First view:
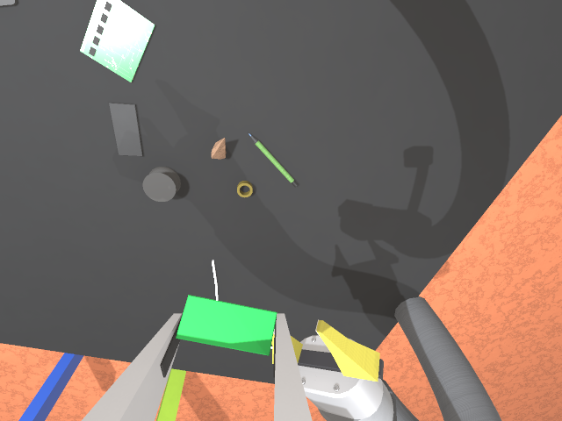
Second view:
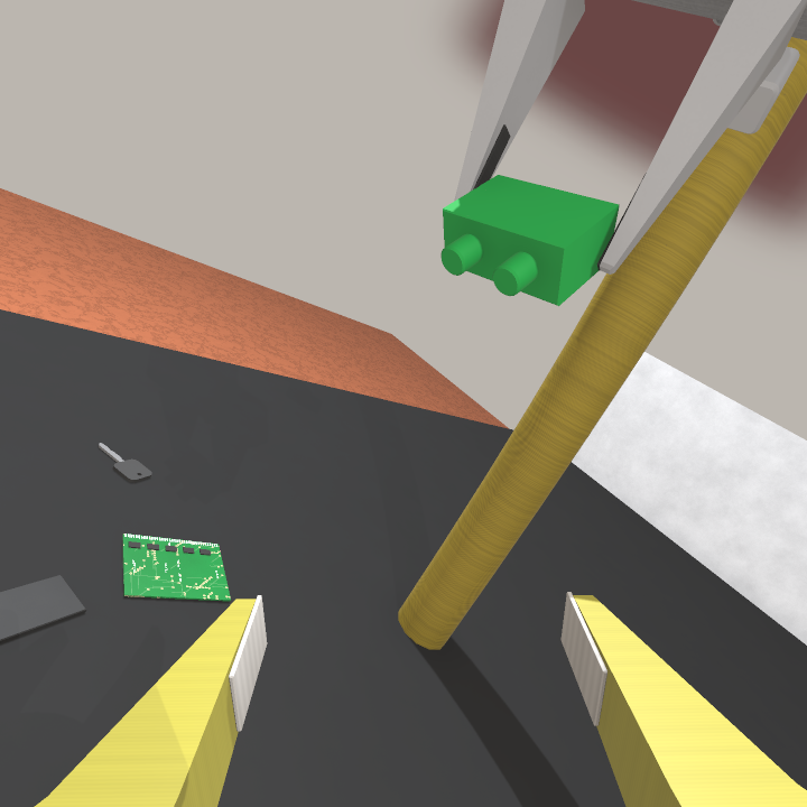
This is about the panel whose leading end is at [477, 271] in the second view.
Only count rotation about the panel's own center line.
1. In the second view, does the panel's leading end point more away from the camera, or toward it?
toward
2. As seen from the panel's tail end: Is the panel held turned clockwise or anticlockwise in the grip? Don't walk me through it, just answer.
clockwise
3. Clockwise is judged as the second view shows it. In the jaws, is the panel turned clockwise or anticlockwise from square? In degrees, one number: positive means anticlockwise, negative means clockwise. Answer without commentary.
10
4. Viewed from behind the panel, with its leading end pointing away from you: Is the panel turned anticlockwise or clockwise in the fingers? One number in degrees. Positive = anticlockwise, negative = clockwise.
-10
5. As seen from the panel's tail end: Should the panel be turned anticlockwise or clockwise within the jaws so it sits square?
anticlockwise
